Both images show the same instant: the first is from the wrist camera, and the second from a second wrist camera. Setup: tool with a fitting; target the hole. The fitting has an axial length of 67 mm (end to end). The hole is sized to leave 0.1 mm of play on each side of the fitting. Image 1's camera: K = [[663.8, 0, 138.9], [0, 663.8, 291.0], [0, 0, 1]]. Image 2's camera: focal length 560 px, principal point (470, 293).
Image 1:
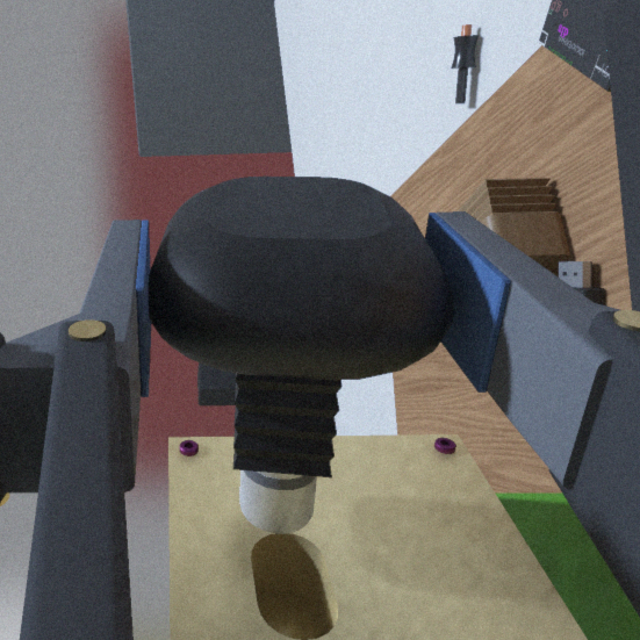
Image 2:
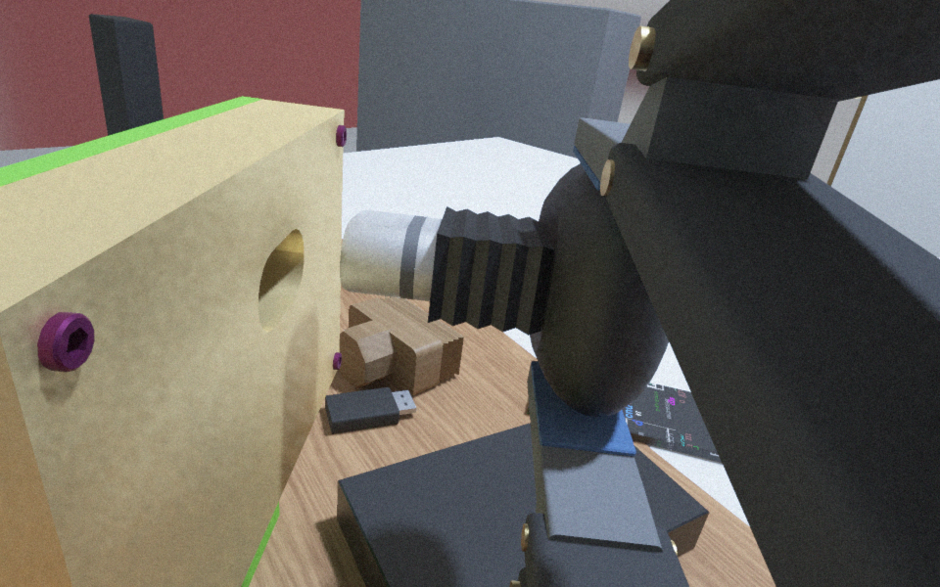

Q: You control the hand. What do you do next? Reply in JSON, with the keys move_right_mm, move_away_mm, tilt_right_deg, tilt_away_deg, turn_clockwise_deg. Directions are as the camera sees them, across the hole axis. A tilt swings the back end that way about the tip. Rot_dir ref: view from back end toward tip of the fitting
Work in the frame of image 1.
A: {"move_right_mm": 4.9, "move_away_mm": -15.1, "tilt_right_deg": 0, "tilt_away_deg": 0, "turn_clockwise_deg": -8}

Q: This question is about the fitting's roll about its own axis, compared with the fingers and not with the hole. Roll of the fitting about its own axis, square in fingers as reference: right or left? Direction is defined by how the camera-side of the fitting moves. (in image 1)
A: Left

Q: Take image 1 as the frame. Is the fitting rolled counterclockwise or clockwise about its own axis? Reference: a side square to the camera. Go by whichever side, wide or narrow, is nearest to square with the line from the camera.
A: Counterclockwise
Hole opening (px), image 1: (292, 581)
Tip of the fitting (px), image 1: (275, 490)
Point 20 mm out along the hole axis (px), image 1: (298, 509)
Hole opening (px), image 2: (283, 278)
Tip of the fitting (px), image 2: (353, 248)
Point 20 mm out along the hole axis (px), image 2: (384, 290)
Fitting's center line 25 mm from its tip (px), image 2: (465, 262)
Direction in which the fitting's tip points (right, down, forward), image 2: [-0.99, -0.12, -0.02]
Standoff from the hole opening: 10.3 mm
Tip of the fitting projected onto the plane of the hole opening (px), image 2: (307, 242)
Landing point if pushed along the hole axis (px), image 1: (273, 525)
